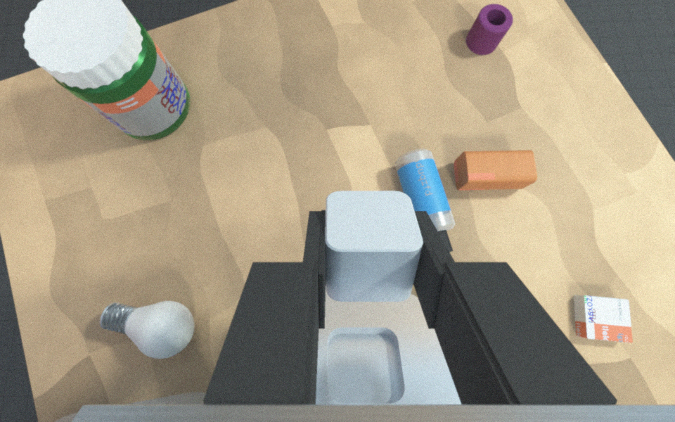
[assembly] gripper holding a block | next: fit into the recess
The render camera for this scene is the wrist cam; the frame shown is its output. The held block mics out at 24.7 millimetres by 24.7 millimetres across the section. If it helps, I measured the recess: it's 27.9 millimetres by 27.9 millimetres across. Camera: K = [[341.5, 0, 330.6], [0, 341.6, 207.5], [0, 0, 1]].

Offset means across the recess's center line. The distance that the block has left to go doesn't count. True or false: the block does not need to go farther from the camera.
True
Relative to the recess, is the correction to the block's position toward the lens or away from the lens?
Toward the lens
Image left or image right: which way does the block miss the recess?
Image left
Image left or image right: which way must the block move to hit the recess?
Image right
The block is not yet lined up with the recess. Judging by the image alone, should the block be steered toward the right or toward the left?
Toward the right
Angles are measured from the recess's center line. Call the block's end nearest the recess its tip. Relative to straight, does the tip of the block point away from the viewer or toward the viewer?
toward
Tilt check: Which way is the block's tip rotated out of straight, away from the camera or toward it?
The tip is rotated 5° toward the camera.
